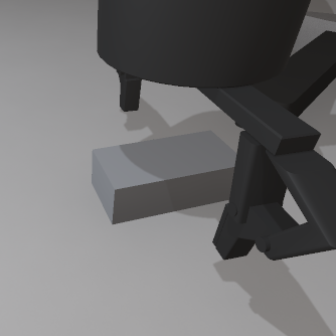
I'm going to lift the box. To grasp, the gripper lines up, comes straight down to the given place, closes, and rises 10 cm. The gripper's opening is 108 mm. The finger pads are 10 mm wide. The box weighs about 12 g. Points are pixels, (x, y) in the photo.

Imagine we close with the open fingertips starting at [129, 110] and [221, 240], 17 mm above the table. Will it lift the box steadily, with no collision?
Yes
